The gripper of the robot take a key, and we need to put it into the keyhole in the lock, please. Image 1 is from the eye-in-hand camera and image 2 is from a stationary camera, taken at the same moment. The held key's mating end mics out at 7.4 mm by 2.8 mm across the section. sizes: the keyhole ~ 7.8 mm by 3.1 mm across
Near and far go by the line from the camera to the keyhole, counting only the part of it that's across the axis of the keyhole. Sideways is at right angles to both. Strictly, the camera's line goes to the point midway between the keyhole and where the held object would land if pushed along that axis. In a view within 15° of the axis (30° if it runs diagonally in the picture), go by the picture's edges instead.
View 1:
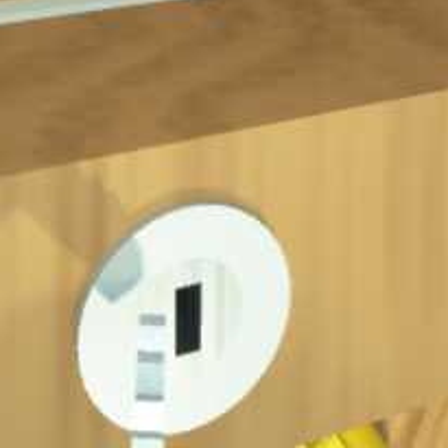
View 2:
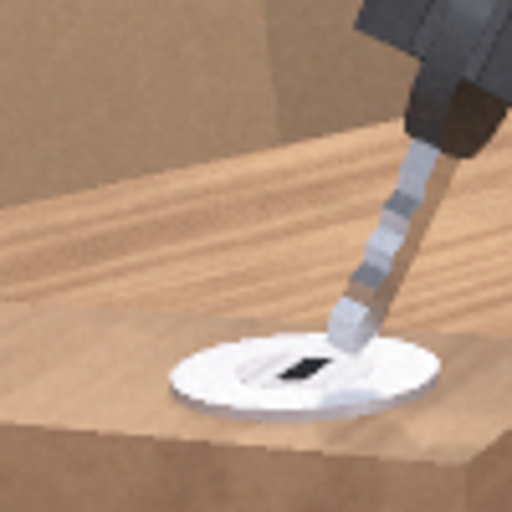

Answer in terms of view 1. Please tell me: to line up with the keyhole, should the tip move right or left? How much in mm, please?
right, 3.2 mm
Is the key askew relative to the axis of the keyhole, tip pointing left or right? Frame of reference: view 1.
right
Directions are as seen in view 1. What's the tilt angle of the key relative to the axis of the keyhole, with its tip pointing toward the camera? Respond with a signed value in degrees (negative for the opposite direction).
+6
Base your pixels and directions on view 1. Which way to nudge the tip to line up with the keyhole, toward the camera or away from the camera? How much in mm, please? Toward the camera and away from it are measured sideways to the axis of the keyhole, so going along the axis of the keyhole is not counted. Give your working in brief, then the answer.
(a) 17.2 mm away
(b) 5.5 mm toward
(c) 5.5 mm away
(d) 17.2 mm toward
View 1: tip at [152, 321], keyhole at [188, 319]
View 2: tip at [341, 349], keyhole at [303, 369]
Let g be the gap along the axis, d the offset away from view 1's camera, and s the offset to the right in view 1
s ≈ -3.2 mm
In view 1 it looks -2.0 mm out along the axis: 0.66 g + 0.75 d + 0.01 s = -2.0
In view 2 it looks 1.7 mm out along the axis: 0.96 g + 0.28 d - 0.02 s = 1.7
Solving: g = 3.3 mm, d = -5.5 mm
=> c
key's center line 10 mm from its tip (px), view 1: [148, 420]
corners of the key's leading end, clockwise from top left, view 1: [139, 313], [166, 314], [165, 330], [138, 328]
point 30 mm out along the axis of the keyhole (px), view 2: [288, 55]
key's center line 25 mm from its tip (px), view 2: [459, 102]
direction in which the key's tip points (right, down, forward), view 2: [-0.41, 0.90, 0.17]
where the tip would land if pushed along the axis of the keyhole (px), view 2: [343, 383]
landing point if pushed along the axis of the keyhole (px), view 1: [141, 302]
